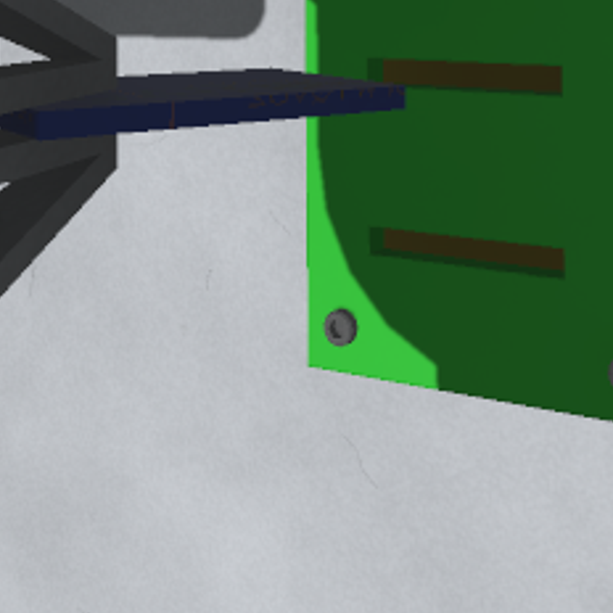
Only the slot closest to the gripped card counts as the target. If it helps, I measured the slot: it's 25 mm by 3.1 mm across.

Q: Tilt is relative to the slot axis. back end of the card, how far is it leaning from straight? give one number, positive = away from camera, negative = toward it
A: +20°

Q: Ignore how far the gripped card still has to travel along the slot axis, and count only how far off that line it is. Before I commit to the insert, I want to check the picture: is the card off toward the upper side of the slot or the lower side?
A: It's off toward the upper side in the picture.

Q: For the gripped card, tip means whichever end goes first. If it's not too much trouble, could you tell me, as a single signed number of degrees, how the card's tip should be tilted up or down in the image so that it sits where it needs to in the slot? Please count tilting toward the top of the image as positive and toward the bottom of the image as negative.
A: +6°

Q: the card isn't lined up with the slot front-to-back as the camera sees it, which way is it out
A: back, away from the camera
